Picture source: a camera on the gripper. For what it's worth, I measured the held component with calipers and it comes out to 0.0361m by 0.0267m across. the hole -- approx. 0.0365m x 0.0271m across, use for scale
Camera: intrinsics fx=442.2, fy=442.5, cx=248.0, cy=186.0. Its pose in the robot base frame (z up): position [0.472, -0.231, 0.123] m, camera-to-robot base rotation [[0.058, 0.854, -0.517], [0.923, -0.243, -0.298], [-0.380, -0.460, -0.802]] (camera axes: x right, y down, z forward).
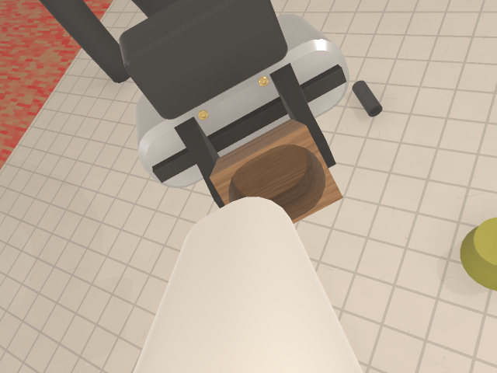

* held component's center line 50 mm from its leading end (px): (240, 324)
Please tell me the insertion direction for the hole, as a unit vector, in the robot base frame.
[-0.68, -0.25, -0.69]
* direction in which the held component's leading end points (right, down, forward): [-0.03, -0.18, 0.98]
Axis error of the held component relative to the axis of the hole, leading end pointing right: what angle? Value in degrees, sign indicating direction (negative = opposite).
-1.0
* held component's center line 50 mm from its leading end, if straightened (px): (236, 328)
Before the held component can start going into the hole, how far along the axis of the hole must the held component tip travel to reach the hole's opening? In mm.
Hard to tell from nearly end-on: about 24 to 41 mm. A look from the side would help.
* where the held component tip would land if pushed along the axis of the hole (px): (240, 222)
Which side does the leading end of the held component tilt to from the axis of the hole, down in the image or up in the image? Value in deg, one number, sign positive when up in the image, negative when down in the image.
-0.9
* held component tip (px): (239, 245)
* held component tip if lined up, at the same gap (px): (282, 205)
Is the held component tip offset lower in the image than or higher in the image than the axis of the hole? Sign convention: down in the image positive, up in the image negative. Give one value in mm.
13.0
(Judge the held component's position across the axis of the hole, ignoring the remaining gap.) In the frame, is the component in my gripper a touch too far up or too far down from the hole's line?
down
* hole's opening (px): (276, 187)
